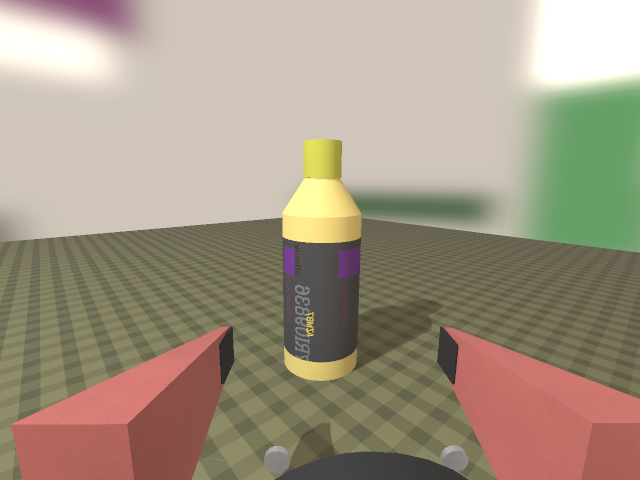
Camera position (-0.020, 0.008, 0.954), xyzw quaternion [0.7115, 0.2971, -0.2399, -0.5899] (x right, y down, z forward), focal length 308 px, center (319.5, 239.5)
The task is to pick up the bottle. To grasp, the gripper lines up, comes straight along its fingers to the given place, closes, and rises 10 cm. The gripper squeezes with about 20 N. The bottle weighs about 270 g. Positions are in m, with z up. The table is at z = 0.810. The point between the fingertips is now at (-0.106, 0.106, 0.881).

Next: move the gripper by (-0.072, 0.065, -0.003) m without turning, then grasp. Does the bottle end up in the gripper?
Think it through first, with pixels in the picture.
Open fingertips: (262, 281) and (384, 282)
Their height above the table: 0.068 m
Way in: clear.
The fingers overlap it by 0.024 m from their tips.
Width at the pads: 0.057 m
Once gripped, the pads press on it about 15° from head-on.
Weight: about 270 g
Center of mass: (321, 275)
The pads can hold that.
Answer: Yes
